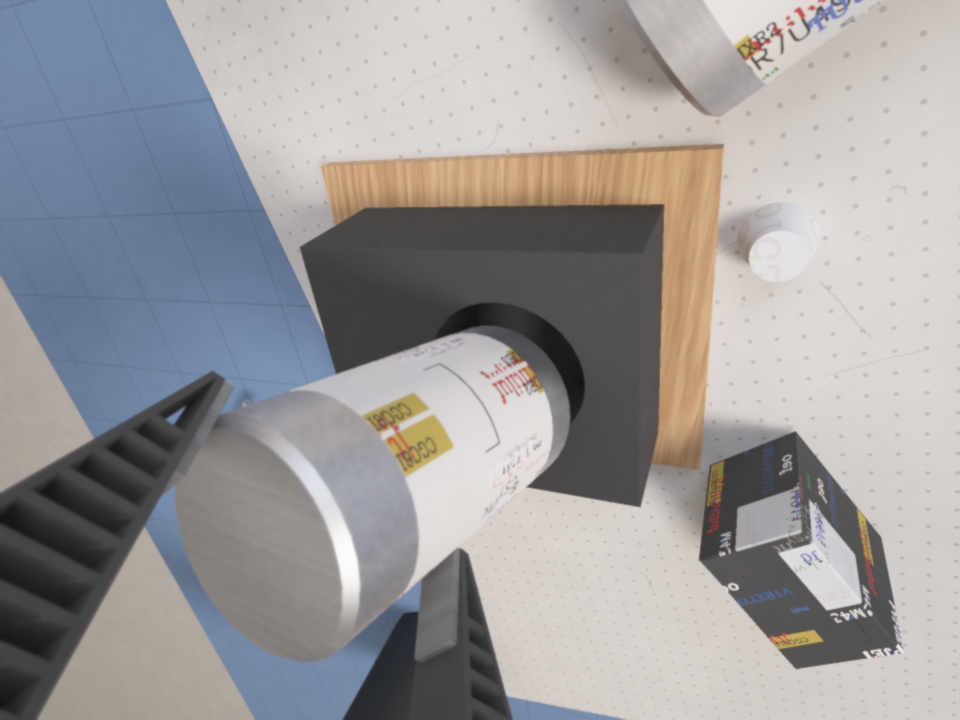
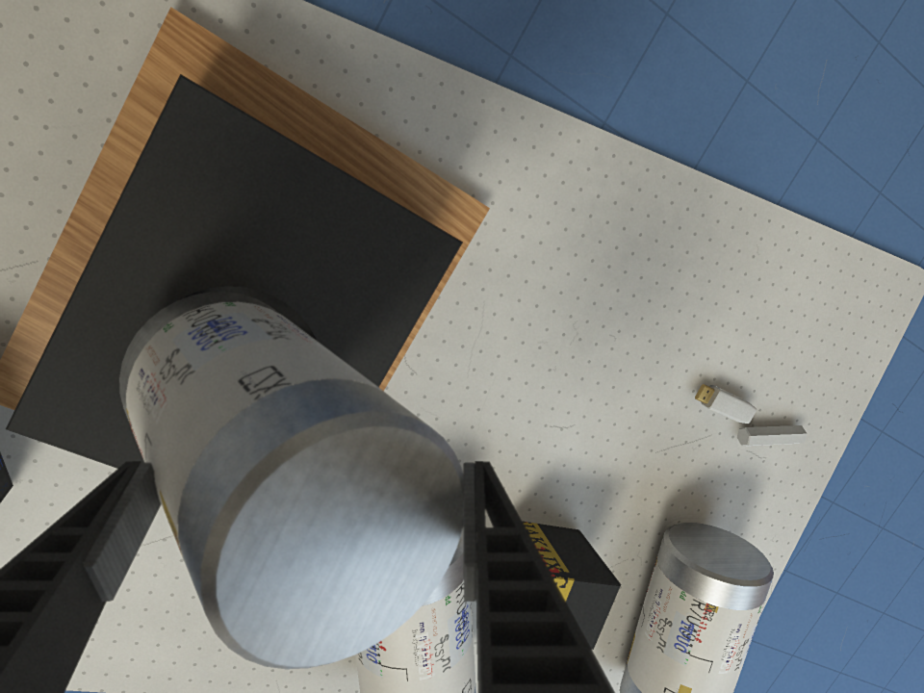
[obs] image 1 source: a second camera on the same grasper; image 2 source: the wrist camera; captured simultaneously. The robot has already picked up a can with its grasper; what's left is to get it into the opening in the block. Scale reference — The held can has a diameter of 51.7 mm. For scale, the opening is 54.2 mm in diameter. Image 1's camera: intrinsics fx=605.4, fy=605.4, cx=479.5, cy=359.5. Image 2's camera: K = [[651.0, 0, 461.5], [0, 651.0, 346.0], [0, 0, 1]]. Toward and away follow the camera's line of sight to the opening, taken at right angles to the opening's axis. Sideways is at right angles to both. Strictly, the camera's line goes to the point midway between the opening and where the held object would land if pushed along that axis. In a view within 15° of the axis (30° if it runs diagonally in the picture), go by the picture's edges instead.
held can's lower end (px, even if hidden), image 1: (498, 402)
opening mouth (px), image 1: (504, 375)
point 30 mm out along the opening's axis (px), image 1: (470, 429)
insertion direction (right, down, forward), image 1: [0.37, -0.50, 0.78]
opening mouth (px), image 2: (234, 371)
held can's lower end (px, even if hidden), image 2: (215, 375)
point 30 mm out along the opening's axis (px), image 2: (227, 408)
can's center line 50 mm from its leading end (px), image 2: (269, 443)
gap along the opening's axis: 9 mm
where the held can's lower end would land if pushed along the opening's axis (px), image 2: (218, 365)
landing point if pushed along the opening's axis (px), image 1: (507, 388)
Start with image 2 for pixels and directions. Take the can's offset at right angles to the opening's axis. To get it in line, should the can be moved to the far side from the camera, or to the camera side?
To the far side from the camera, 1 mm.
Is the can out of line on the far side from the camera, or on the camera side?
On the camera side, 1 mm.
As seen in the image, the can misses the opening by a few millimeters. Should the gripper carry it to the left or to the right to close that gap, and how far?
To the right, 5 mm
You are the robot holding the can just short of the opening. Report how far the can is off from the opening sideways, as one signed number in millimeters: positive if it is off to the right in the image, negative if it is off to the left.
-5 mm
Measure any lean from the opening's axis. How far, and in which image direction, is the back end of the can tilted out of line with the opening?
18° to the right
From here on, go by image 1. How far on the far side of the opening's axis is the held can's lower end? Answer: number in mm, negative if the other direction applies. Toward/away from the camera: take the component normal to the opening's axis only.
+4
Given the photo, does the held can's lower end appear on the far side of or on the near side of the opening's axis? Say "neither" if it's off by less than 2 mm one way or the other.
far side
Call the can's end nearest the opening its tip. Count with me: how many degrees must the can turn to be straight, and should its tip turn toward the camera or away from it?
10 degrees, toward the camera.
